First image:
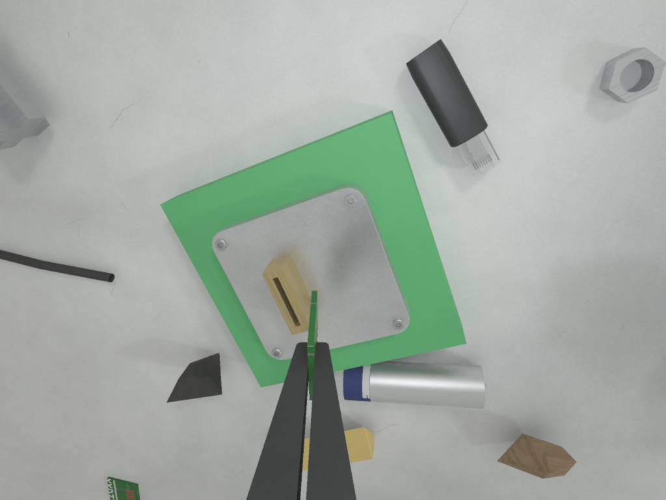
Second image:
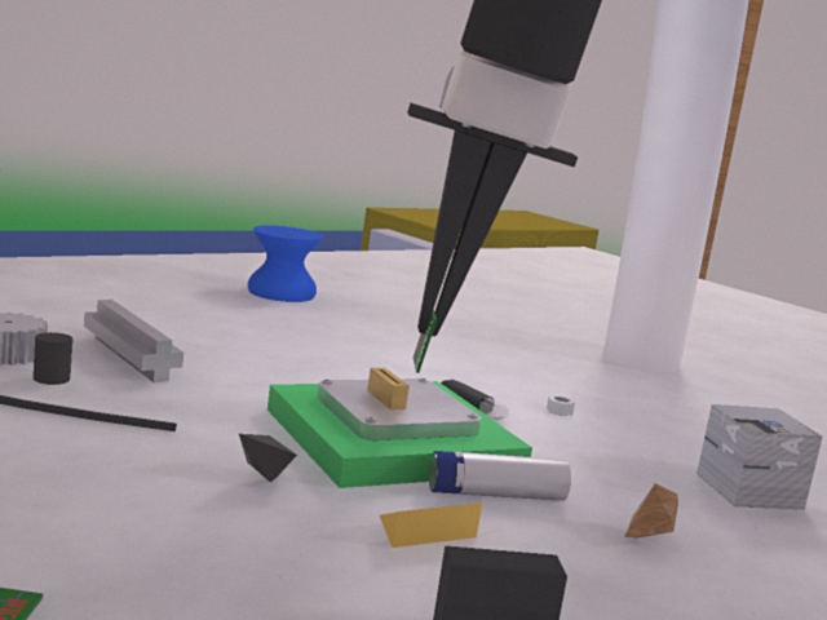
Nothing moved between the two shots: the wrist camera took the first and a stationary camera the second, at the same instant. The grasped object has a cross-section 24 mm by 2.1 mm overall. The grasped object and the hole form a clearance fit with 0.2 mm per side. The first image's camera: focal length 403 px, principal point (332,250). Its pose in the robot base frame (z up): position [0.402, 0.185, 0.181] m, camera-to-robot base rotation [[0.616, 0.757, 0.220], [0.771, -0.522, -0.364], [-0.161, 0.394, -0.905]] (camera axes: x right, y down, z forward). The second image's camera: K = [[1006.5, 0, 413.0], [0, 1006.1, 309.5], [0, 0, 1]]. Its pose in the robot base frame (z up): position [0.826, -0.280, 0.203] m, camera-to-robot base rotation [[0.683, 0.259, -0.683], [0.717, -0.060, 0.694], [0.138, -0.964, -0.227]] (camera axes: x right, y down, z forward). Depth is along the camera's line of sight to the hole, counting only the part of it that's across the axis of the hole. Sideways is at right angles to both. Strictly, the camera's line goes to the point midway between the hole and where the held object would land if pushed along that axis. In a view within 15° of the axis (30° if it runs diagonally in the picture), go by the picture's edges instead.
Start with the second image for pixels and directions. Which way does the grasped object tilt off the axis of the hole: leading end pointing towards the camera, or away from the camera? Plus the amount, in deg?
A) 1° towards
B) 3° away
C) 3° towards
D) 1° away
B
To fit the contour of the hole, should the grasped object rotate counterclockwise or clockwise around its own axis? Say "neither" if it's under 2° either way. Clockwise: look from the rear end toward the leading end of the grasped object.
counterclockwise
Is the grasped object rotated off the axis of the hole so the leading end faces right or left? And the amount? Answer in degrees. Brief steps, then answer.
Leading end at (415,365)
30 mm back along its center line: (432,316)
If it were straight, that would be at (423,313)
The difference has a component of 9.1 px right
At about 1.82 px/mm, that's 9.1 / 1.82 = 5.0 mm
Its rear end leans asin(5.0 / 30) = 10° that way, so its leading end points left
Answer: 10° left
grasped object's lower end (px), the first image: (315,315)
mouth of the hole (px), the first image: (287,302)
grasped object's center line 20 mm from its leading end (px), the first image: (312,349)
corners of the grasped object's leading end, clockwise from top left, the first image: (311,290), (317,290), (318,339), (313,339)
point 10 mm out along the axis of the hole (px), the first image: (280,315)
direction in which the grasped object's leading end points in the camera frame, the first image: [0.00, -0.46, 0.89]
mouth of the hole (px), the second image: (389,376)
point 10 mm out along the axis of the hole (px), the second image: (391,359)
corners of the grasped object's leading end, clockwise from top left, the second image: (412,357), (416,358), (419,373), (415,372)
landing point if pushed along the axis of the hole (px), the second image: (413,379)
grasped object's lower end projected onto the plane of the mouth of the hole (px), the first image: (319,305)
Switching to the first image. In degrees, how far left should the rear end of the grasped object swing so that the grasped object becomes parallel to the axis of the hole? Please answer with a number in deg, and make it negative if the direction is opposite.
10
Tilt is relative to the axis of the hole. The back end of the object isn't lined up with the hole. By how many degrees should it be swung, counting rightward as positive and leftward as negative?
-10°
